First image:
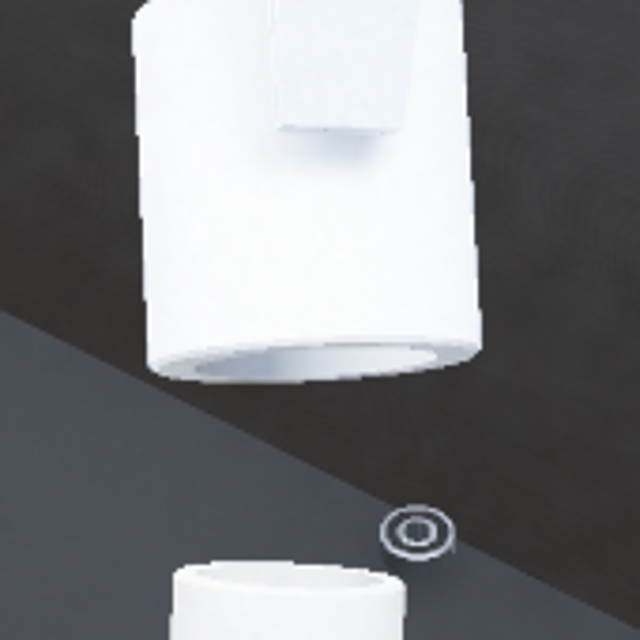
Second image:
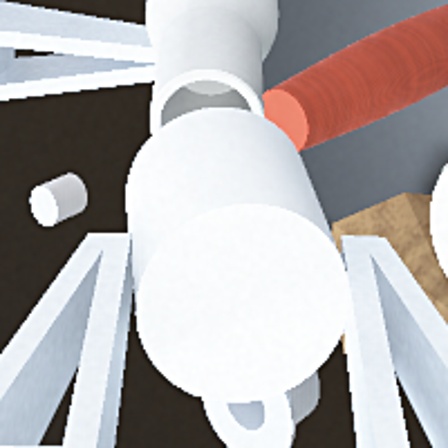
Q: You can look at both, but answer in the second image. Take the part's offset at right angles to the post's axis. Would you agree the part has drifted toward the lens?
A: No
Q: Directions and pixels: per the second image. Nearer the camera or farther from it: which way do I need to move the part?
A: Nearer the camera.
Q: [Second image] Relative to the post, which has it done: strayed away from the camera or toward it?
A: away
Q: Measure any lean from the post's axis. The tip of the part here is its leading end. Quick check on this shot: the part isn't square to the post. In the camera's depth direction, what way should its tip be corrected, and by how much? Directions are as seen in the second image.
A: Toward the camera, 5°
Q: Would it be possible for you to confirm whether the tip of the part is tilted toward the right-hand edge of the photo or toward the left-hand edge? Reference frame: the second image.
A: It is tilted toward the left-hand edge.
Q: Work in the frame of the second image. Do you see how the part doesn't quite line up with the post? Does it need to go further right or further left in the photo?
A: It needs to go further left.
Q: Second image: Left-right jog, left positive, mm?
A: 1.2 mm
